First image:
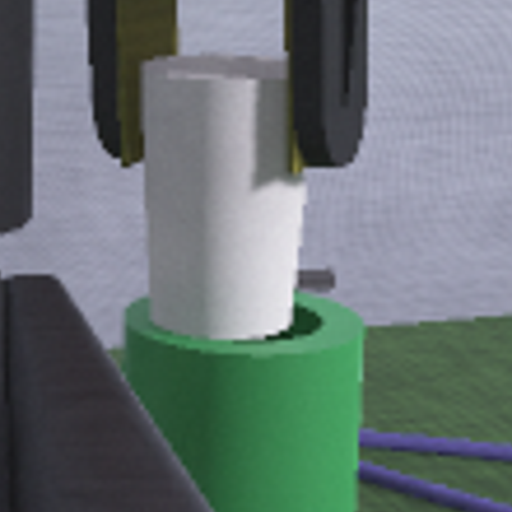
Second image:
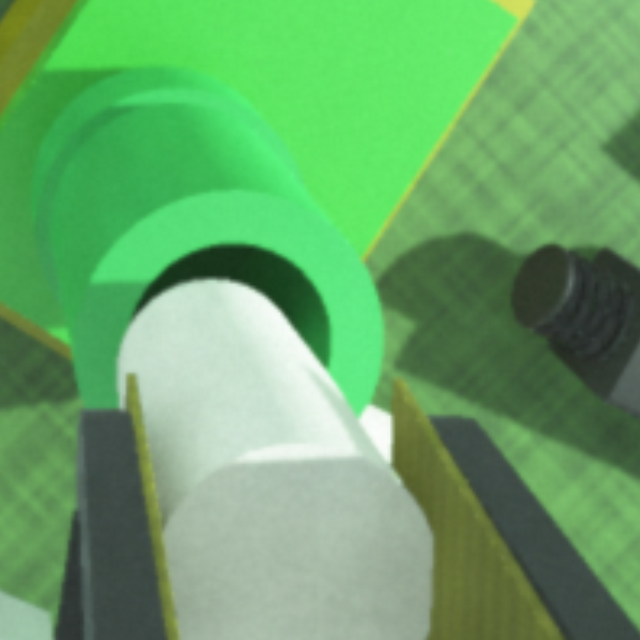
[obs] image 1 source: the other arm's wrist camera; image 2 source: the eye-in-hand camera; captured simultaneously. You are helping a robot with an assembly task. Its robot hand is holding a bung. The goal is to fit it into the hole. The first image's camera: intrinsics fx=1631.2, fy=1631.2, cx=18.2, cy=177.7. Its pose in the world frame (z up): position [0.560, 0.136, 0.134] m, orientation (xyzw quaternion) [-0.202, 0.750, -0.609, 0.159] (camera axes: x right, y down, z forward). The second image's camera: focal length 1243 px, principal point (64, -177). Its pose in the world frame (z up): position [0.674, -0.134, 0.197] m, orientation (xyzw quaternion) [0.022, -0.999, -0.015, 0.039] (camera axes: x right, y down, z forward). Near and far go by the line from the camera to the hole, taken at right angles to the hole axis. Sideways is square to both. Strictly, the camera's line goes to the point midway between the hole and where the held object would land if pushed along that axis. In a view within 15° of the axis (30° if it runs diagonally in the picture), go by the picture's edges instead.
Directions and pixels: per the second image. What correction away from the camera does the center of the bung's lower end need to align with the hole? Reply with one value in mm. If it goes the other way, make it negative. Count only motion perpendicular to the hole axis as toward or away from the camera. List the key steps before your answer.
The second image: tip at (207, 369), hole at (229, 345)
The first image: tip at (220, 317), hole at (242, 317)
Let g be the gap along the axis, d the offset away from the second image's camera, and s the offset to the right in the second image
s ≈ -3.3 mm
In the second image it looks 1.2 mm out along the axis: 0.46 g + 0.89 d + 0.02 s = 1.2
In the first image it looks -0.2 mm out along the axis: 0.96 g - 0.29 d + 0.02 s = -0.2
Solving: g = 0.3 mm, d = 1.3 mm
=> -1.3

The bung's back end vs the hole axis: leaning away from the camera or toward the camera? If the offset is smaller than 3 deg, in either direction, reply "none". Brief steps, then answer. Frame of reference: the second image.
If it were straight, the bung would be seen about 28° from end-on
It's seen about 28° from end-on
Its back end leans 28 - 28 = 0°
=> none

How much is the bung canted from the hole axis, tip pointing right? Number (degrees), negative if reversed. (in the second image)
0

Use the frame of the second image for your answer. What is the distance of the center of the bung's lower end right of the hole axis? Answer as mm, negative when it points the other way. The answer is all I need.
-3.3
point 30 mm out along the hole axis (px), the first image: (250, 109)
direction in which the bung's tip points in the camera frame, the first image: [0.00, 0.98, 0.22]
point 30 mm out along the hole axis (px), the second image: (305, 505)
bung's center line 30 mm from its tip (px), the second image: (276, 541)
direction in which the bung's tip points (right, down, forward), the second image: [-0.08, -0.04, 1.00]
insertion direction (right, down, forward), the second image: [-0.08, -0.03, 1.00]
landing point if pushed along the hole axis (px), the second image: (207, 367)
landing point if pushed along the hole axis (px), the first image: (220, 319)

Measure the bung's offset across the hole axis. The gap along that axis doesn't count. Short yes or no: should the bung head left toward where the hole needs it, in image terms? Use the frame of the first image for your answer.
No

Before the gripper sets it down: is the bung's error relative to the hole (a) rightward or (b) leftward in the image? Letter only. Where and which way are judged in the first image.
b
